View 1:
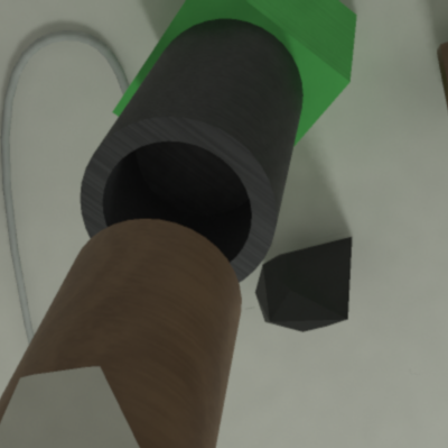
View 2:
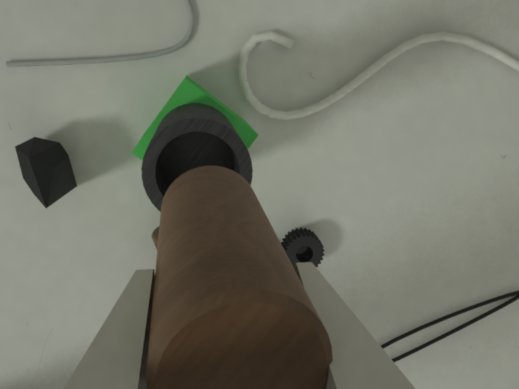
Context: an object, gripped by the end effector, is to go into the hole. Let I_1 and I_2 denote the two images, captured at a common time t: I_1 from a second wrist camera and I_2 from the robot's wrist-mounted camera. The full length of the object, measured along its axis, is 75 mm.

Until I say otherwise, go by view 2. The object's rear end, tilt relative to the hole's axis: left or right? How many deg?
2° right
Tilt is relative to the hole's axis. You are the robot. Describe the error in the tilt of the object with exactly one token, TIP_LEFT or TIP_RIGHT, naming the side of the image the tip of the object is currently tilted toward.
TIP_LEFT
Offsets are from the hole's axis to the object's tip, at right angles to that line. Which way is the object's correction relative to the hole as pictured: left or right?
Left
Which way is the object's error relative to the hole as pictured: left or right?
Right
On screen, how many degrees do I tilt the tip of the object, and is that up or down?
2°, down
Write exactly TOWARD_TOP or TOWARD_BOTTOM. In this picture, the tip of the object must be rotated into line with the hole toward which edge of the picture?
TOWARD_BOTTOM
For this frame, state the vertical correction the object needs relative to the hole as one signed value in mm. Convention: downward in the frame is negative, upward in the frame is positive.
+3.9 mm
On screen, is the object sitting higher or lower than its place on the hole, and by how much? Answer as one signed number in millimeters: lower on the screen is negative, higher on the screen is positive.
-3.9 mm
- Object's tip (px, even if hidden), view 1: (155, 293)
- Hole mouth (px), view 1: (175, 213)
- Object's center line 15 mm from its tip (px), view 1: (137, 345)
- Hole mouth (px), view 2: (197, 173)
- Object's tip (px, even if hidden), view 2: (209, 210)
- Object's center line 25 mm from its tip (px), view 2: (216, 244)
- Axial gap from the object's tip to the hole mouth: 34.2 mm
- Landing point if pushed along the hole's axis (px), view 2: (206, 183)
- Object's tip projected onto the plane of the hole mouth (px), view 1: (193, 200)
